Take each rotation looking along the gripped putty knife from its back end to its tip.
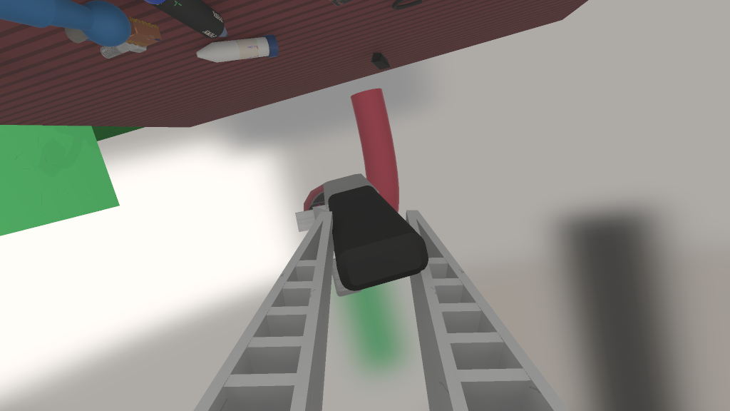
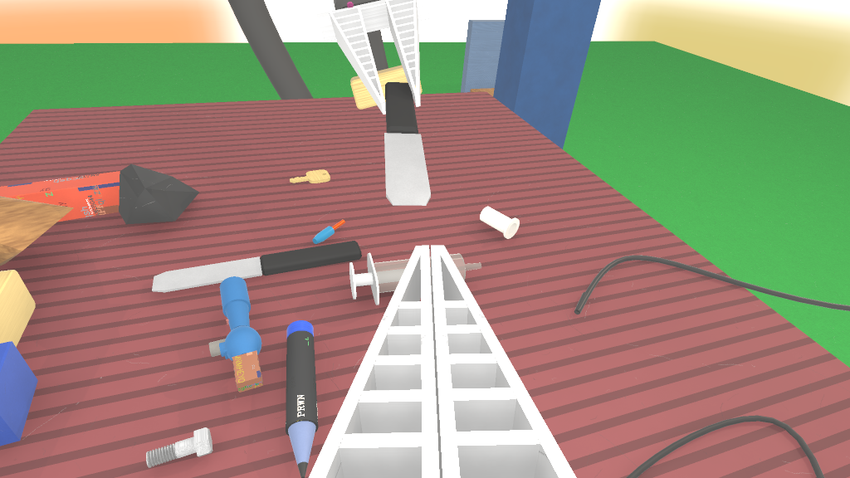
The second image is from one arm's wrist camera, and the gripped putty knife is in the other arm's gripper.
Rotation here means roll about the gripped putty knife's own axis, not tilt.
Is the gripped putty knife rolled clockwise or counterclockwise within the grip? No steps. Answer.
Counterclockwise

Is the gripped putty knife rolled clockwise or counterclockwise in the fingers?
Counterclockwise

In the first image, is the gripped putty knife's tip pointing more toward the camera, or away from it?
Away
